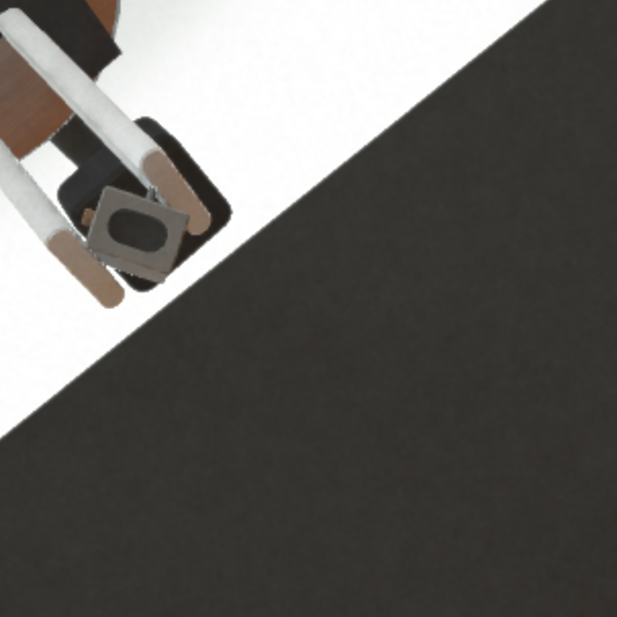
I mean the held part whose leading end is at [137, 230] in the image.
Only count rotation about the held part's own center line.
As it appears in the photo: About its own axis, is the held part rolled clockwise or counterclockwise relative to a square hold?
counterclockwise
